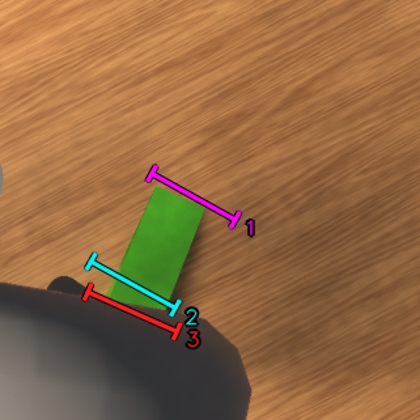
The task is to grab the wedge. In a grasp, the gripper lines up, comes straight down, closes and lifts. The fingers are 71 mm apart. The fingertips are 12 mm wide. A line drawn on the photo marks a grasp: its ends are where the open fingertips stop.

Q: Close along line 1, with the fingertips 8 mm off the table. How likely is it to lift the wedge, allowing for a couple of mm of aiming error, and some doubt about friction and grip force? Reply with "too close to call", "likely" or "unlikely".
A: unlikely
